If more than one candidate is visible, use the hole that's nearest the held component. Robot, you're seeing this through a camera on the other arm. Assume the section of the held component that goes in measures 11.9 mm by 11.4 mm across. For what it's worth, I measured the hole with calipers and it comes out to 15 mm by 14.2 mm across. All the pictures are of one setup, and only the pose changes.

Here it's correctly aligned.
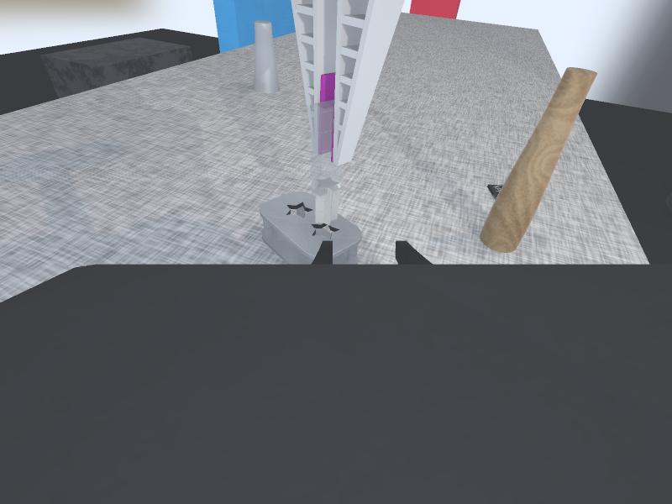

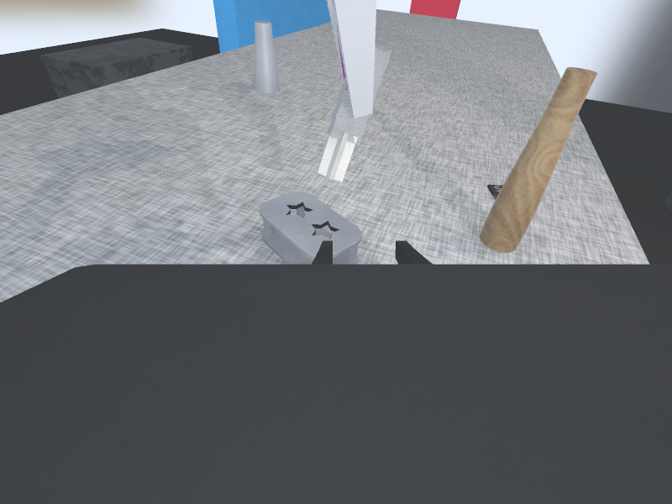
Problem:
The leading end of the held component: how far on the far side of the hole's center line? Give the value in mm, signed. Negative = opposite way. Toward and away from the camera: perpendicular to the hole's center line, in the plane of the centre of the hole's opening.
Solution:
+1.3
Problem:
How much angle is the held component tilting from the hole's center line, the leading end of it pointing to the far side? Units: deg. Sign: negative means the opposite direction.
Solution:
-20
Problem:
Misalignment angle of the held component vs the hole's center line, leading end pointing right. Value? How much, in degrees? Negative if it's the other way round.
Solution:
-15
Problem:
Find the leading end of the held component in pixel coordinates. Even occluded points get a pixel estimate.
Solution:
(330, 177)

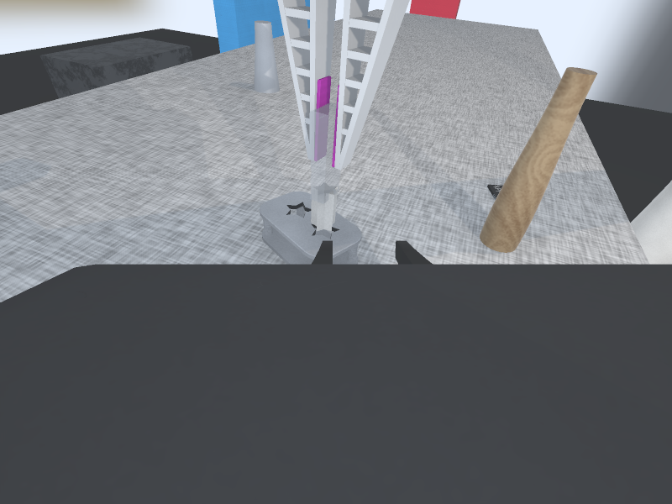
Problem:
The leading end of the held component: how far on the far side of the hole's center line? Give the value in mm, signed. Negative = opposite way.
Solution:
-4.7
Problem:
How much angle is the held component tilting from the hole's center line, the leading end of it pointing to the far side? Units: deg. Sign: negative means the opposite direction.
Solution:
0
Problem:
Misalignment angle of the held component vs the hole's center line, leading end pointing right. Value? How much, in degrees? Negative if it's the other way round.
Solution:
0
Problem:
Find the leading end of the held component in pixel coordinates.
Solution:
(323, 225)
